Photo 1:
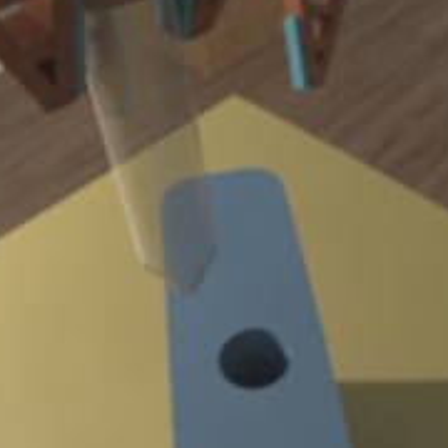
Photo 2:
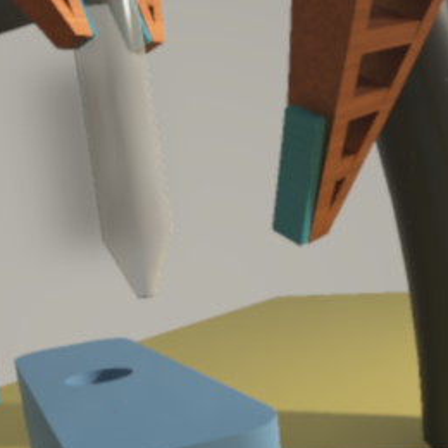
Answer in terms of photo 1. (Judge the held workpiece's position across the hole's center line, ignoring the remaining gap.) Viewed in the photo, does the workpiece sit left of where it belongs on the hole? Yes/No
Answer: Yes

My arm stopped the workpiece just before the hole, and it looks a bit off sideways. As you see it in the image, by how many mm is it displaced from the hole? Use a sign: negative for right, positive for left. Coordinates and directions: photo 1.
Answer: +11 mm

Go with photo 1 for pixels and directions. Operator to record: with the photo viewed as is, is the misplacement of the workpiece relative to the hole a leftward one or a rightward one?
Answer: Leftward

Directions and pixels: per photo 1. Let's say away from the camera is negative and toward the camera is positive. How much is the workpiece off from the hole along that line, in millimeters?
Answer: -9 mm

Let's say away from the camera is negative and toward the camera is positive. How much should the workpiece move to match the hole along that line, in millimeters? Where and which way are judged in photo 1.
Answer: +9 mm

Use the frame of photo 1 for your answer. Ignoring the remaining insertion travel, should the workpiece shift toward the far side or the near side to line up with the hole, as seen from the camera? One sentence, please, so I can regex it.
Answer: It should shift toward the near side.
